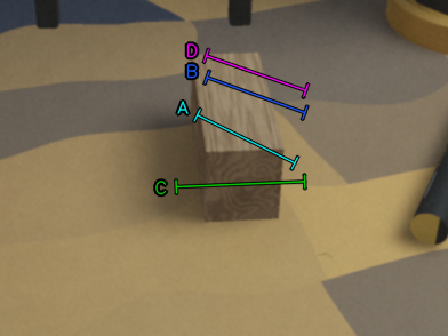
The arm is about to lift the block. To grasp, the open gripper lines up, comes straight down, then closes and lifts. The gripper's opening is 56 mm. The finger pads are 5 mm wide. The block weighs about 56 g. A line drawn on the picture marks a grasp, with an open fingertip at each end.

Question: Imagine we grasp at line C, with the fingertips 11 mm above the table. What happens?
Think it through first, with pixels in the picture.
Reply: Open fingertips: (176, 186) and (304, 181)
Way in: clear.
The fingers overlap it by 26 mm from their tips.
Width at the pads: 31 mm
Once gripped, the pads press on it head-on.
Weight: about 56 g
Center of mass: (233, 132), 28 mm horizontally from the middle of where it's gripped
The pads can hold that.
Answer: It's held firmly, and lifts cleanly.
